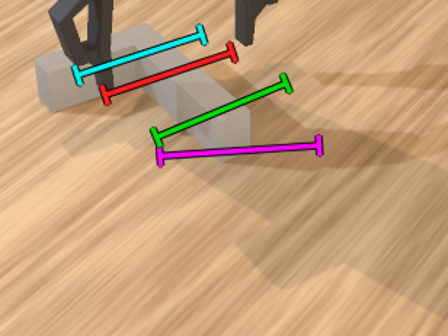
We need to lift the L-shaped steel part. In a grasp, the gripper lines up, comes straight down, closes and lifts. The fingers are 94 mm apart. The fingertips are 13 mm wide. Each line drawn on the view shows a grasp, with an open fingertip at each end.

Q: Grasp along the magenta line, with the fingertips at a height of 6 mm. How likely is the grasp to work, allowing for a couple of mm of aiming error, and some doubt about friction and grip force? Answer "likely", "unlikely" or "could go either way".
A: unlikely
